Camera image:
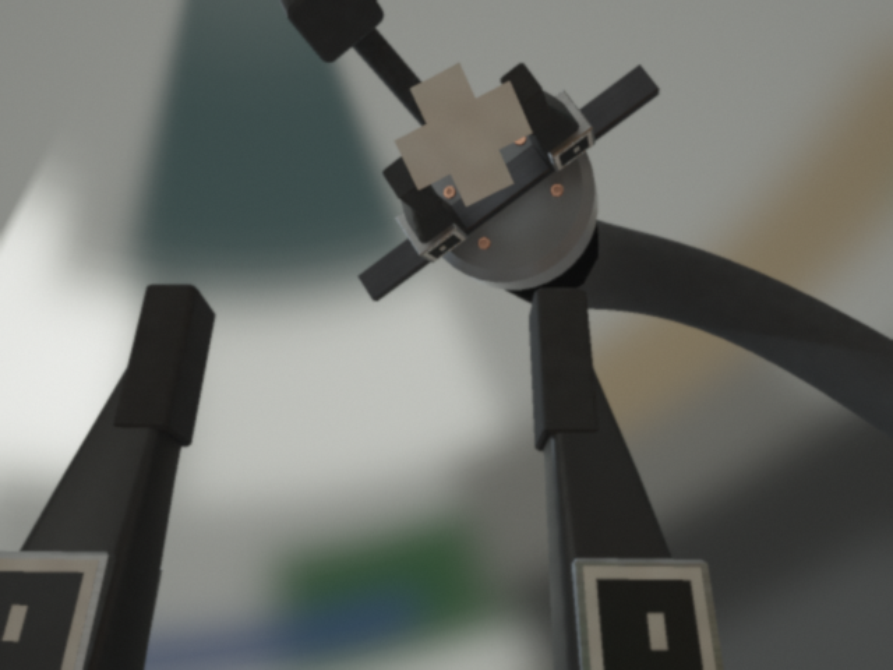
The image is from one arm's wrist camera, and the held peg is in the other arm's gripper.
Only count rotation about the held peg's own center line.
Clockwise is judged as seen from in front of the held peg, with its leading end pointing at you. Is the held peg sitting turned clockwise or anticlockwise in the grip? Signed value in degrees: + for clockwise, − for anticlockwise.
11
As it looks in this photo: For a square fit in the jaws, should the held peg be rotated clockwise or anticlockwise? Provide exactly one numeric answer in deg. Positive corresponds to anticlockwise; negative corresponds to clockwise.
11
